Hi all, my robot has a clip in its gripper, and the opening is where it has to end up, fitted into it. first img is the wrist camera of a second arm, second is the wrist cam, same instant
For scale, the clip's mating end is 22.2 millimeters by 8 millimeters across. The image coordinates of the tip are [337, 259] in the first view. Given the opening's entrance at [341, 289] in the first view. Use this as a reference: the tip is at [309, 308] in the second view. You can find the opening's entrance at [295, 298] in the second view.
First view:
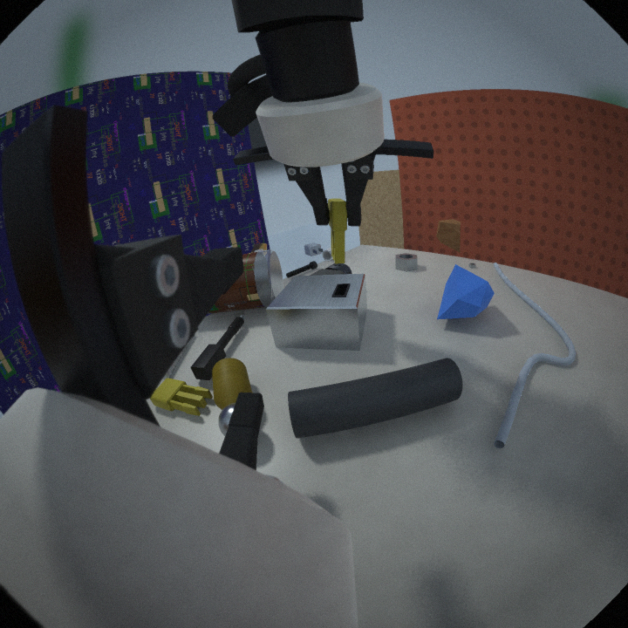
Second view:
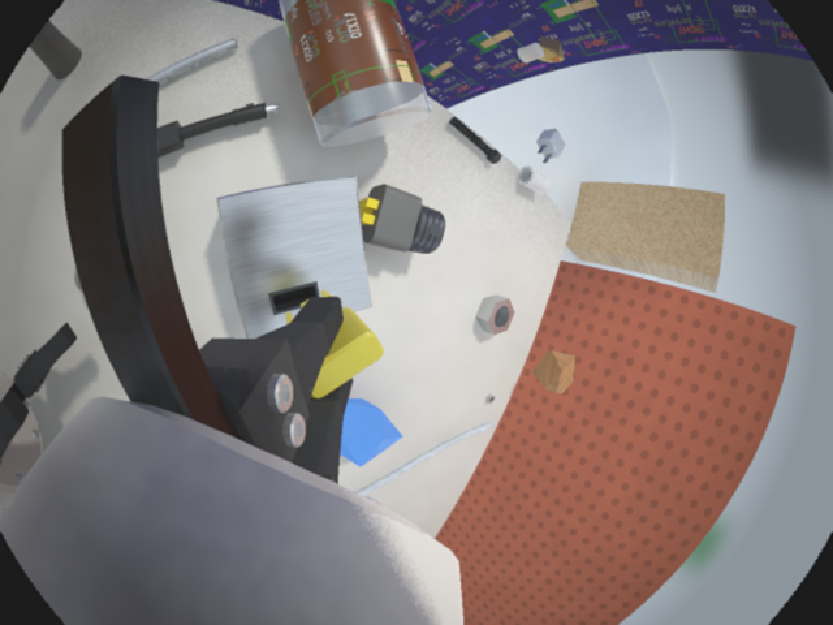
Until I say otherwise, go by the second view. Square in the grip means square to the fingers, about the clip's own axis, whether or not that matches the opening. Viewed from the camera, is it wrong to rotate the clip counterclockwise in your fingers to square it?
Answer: Yes

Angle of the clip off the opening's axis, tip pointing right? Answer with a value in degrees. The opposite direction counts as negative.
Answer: +1

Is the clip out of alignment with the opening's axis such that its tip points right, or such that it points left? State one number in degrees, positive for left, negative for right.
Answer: -1

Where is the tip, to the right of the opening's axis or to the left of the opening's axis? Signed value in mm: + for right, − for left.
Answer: +2.3

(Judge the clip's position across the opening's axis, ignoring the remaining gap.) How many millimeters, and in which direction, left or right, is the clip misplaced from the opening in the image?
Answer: 2.3 mm, right

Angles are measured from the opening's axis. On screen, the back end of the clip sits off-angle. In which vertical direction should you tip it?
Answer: Up

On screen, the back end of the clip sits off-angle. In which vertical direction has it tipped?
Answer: Down

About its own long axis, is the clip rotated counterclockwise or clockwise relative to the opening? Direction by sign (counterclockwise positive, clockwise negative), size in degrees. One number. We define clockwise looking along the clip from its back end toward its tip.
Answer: +19

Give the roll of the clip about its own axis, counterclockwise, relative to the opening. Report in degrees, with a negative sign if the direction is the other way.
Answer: +19
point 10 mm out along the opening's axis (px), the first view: [340, 278]
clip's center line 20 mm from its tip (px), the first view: [337, 235]
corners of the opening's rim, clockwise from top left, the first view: [338, 284], [348, 284], [344, 295], [333, 295]
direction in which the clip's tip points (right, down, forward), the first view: [0.05, 0.86, 0.51]
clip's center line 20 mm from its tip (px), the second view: [319, 327]
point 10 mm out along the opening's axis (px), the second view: [298, 303]
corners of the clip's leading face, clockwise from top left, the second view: [284, 314], [324, 289], [332, 303], [294, 328]
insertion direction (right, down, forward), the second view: [-0.52, -0.26, 0.81]
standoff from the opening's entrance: 25.6 mm
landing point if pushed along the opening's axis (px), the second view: [299, 296]
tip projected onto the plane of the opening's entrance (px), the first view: [341, 288]

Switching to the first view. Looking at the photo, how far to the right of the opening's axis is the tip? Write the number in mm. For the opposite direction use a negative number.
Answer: -0.2
